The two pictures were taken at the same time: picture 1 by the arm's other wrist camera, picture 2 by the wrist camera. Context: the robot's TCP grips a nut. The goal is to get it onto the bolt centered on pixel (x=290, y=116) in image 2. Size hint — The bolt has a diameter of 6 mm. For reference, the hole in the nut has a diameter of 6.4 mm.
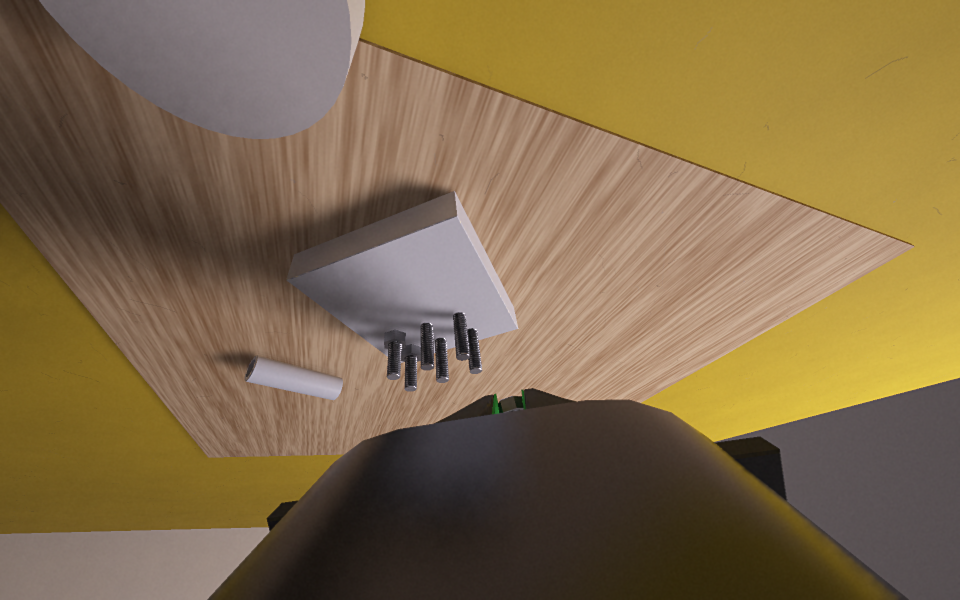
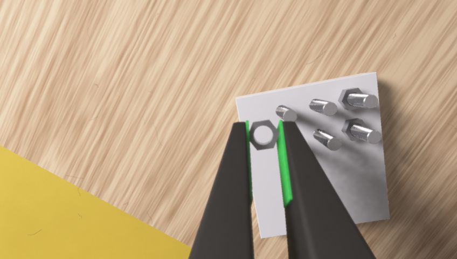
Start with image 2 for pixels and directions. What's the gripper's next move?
Swing the nut's tail end 6 deg right and 6 deg down in the image, pivoting on its leading end. Shift the nut 12.7 mm right and 4.0 mm up in the image. Then slide it straight on.
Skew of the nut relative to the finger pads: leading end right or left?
right
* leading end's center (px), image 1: x=509, y=400
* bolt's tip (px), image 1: x=475, y=371
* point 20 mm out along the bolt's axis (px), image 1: x=481, y=415
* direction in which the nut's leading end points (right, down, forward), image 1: [-0.23, -0.82, 0.53]
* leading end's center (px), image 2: x=263, y=133
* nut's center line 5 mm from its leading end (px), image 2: x=263, y=135
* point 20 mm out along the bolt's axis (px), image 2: x=302, y=124
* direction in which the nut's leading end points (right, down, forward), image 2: [0.14, -0.07, 0.99]
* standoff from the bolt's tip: 17.0 mm
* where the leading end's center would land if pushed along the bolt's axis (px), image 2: x=259, y=125
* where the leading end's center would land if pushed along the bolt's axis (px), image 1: x=502, y=362
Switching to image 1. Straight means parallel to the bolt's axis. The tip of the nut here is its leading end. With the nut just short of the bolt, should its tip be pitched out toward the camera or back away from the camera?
Back away from the camera
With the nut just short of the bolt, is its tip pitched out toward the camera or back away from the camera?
Out toward the camera
